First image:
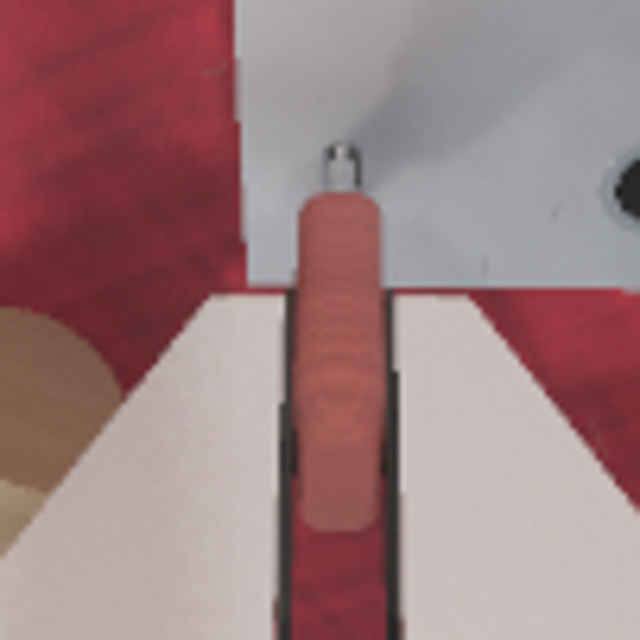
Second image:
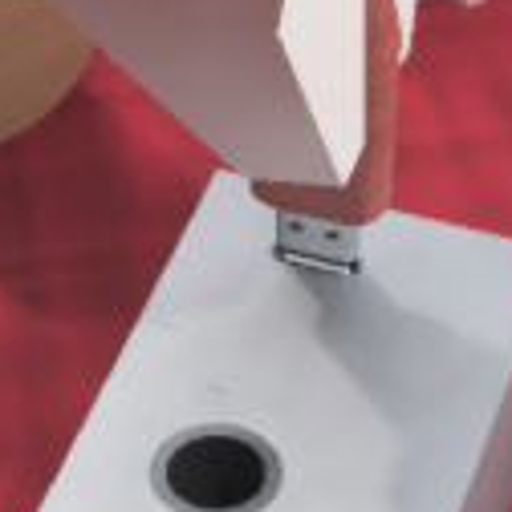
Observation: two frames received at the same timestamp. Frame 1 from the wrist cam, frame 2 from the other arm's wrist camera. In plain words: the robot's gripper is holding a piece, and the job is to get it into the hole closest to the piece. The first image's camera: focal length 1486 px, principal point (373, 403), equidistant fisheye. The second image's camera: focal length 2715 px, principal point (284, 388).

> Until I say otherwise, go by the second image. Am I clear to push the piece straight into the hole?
Yes. It's lined up and straight, so slide it straight in.

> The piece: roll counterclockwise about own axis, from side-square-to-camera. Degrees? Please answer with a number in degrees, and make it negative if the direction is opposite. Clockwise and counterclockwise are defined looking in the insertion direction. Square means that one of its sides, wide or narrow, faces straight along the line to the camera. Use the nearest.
-16
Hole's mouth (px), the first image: (340, 181)
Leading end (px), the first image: (340, 192)
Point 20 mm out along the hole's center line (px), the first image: (339, 345)
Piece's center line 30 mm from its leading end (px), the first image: (339, 455)
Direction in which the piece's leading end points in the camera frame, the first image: [-0.01, -0.76, 0.65]
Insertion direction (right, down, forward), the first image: [-0.01, -0.76, 0.65]
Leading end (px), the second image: (317, 247)
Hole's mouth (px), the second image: (316, 257)
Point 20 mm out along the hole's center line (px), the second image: (323, 101)
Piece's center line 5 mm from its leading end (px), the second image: (319, 209)
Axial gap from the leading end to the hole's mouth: 1.4 mm
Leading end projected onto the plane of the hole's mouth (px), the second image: (316, 257)
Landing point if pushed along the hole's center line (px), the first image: (340, 181)

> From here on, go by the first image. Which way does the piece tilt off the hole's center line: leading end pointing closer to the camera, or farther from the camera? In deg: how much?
0°
